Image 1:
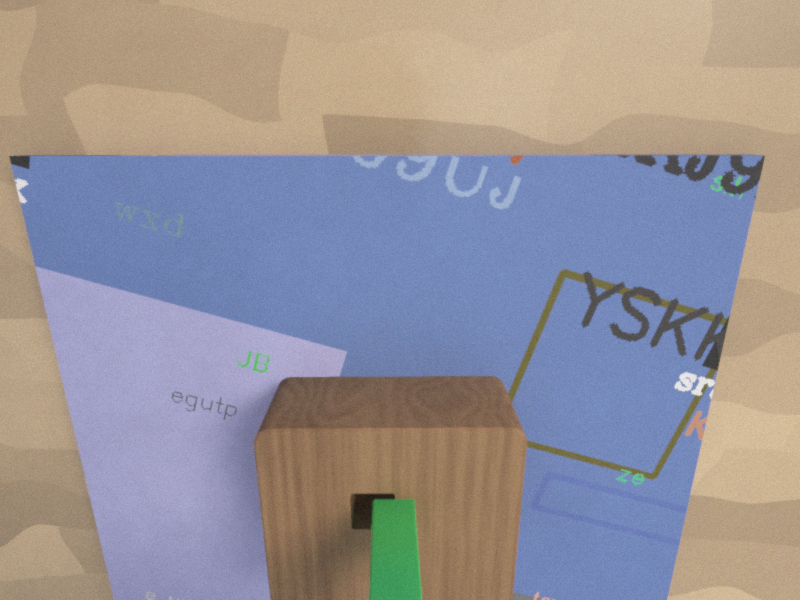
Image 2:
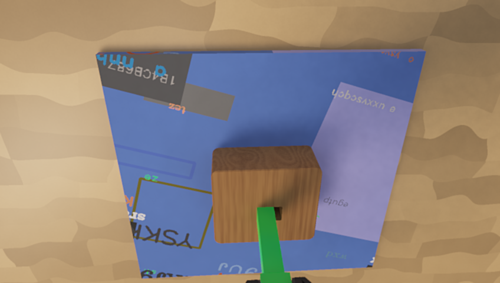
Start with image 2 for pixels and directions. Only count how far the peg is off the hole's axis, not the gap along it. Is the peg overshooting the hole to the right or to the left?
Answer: left
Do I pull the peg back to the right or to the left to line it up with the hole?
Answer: right
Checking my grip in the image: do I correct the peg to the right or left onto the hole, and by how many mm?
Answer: Right, 3.6 mm
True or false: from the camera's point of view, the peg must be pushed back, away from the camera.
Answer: True
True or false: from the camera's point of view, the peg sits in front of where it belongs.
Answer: True
